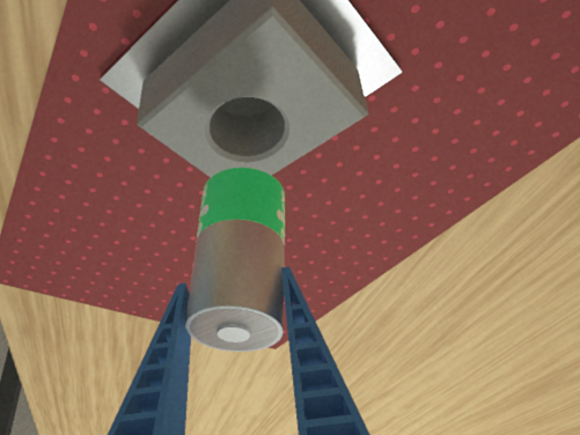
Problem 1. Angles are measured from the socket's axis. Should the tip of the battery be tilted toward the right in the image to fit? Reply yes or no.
no
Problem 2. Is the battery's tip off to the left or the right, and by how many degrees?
The right, 4°
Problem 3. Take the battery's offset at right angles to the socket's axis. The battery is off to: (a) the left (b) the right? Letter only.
a
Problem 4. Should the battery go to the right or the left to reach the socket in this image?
The right
